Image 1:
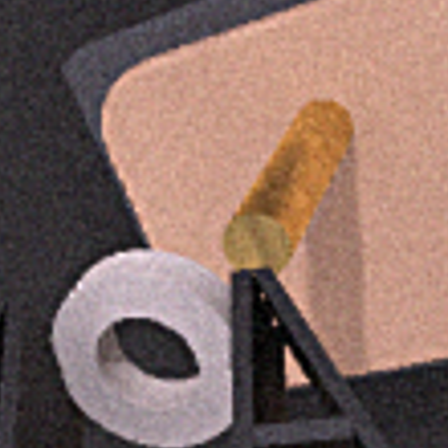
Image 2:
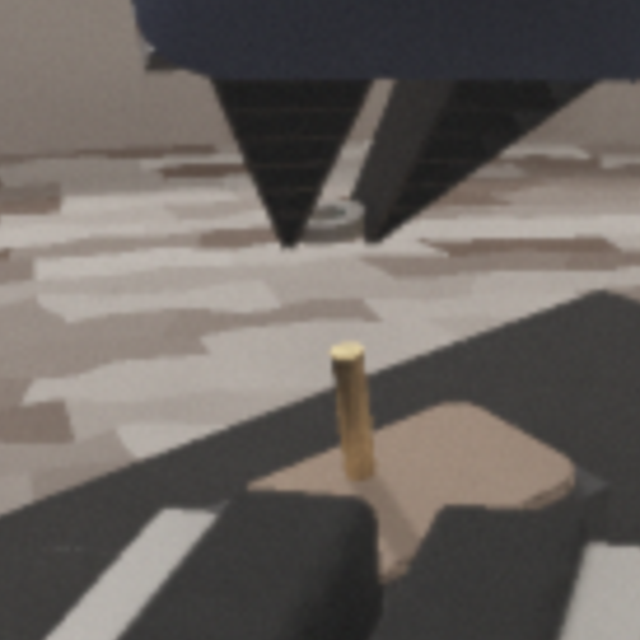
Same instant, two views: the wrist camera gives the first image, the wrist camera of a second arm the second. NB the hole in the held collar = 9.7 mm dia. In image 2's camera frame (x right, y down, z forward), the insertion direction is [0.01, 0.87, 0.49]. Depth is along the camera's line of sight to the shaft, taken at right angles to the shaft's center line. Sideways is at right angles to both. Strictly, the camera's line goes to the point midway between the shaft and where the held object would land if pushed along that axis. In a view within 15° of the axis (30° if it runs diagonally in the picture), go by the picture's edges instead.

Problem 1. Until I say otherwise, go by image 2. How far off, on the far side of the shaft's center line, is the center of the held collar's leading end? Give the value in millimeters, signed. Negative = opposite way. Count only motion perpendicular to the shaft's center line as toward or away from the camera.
5.6
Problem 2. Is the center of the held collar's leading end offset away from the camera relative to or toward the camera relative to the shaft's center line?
Away
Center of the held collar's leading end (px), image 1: (163, 337)
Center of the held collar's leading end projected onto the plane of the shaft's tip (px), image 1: (249, 199)
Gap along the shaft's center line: 29.1 mm
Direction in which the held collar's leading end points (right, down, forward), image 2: [0.01, 0.87, 0.49]
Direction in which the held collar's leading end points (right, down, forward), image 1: [0.32, -0.54, 0.78]
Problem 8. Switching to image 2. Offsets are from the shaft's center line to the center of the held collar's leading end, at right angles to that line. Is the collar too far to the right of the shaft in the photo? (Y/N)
N
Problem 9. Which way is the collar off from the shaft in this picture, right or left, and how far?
Left, 1.6 mm
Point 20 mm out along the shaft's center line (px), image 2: (338, 274)
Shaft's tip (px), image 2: (346, 350)
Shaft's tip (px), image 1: (256, 246)
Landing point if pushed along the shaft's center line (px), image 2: (339, 341)
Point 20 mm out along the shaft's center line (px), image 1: (204, 339)
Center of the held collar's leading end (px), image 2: (327, 231)
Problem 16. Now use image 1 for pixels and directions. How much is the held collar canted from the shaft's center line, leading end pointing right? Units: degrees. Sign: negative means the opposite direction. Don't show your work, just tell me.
-0.1
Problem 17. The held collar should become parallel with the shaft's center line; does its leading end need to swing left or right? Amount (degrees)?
Right, 0.1°
